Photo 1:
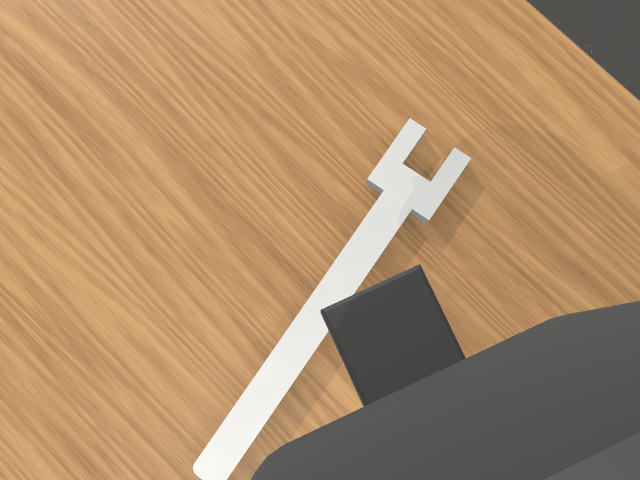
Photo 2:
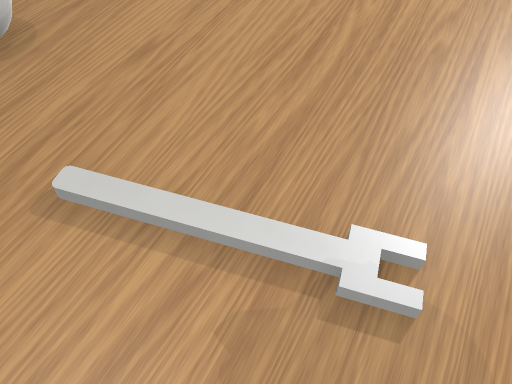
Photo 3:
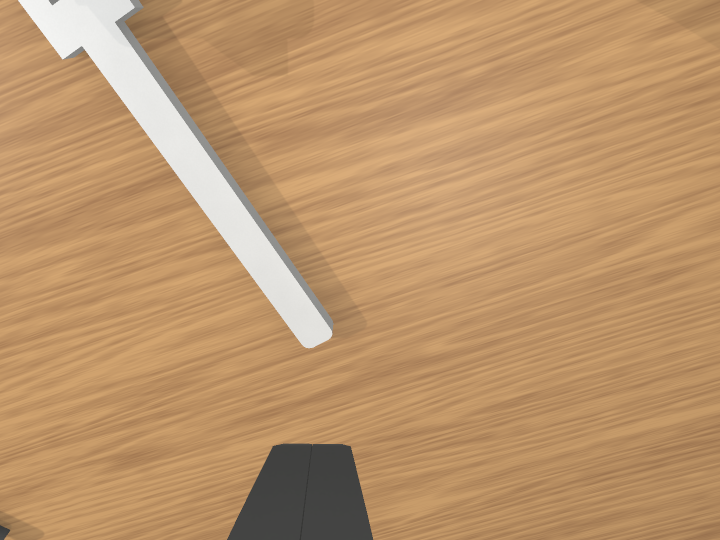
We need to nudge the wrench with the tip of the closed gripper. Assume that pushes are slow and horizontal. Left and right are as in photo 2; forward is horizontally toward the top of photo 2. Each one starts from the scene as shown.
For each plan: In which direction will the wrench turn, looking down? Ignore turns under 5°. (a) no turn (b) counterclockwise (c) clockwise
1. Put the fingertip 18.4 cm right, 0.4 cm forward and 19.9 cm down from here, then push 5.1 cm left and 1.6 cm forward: a
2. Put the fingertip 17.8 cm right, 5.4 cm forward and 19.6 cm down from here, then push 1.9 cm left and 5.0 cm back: c
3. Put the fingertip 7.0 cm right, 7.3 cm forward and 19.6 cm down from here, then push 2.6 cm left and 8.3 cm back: b
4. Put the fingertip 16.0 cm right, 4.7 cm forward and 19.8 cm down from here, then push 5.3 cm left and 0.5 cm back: a
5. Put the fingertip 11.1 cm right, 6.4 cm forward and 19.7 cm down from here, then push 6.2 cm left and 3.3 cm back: a
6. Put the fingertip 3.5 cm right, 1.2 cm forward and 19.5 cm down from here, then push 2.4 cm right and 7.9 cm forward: c
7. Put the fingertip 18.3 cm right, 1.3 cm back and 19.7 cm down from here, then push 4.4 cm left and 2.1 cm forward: a
